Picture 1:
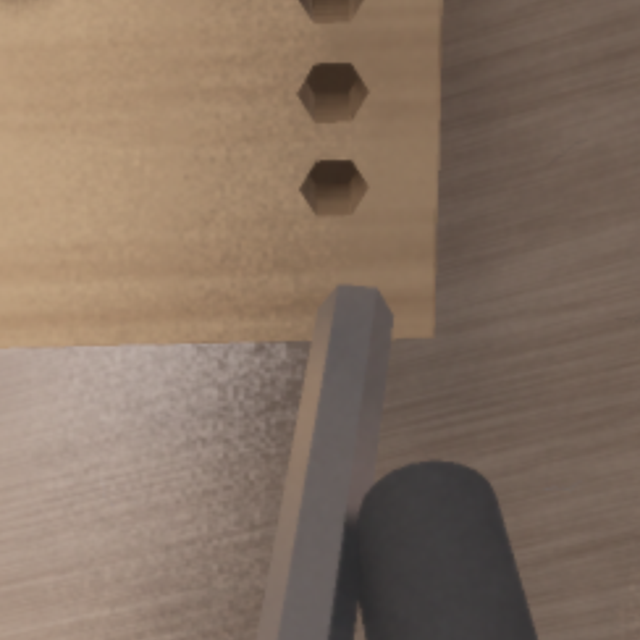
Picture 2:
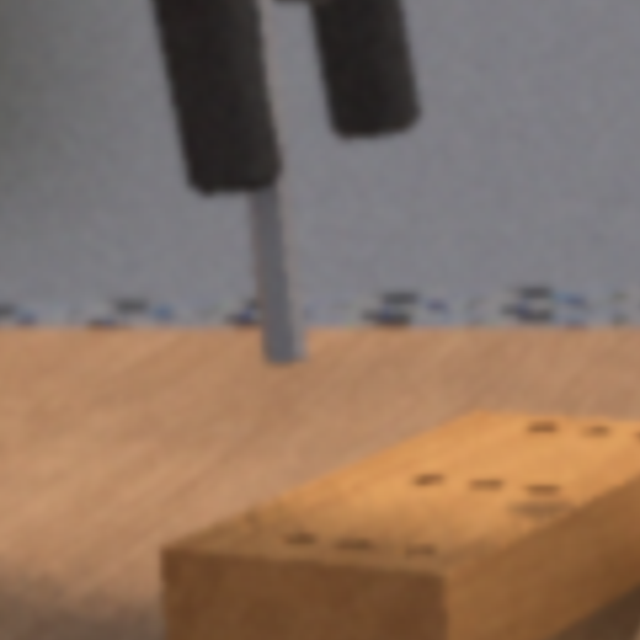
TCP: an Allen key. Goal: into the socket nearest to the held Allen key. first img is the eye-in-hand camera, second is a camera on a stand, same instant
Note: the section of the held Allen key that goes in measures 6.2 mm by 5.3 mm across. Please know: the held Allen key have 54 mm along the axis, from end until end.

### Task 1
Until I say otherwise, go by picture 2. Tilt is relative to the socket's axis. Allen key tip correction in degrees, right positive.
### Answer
-3
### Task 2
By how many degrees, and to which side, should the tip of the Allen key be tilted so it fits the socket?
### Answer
3° to the left
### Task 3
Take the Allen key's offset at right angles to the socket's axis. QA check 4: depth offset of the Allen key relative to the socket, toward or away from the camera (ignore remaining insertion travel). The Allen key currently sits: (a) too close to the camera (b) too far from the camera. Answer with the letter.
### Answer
a
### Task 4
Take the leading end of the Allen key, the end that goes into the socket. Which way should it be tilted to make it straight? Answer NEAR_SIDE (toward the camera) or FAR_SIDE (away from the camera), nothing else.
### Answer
FAR_SIDE
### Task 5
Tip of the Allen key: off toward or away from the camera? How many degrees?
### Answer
Toward, 10°
